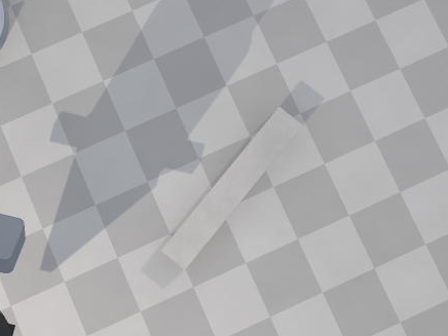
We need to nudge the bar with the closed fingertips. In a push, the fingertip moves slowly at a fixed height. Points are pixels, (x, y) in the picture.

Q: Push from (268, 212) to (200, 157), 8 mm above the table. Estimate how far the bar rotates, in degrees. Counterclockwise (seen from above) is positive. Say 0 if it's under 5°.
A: 26
